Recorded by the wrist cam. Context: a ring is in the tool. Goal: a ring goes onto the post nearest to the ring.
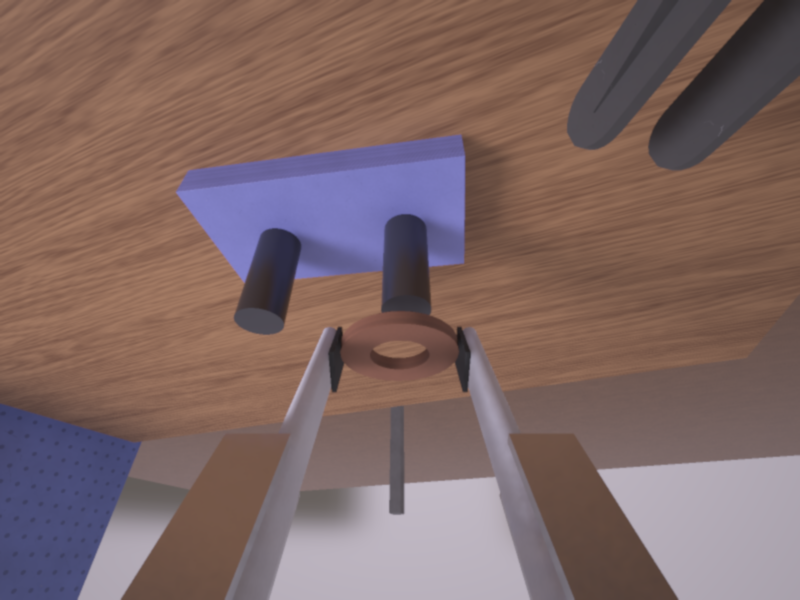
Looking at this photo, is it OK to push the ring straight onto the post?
No. Move the ring 3.0 mm right. Then slide it straight on.

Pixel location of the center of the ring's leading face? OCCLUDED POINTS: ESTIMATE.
(399, 343)

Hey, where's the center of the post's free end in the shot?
(406, 310)

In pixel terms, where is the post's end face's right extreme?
(431, 310)

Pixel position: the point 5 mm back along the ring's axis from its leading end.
(399, 354)

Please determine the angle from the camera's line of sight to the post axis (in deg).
54.5°

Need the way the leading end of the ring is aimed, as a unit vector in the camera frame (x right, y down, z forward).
[-0.02, -0.81, 0.58]

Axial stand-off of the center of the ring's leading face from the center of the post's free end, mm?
17.0 mm

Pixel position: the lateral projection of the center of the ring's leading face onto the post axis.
(406, 343)

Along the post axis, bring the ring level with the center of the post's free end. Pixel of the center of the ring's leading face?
(399, 310)
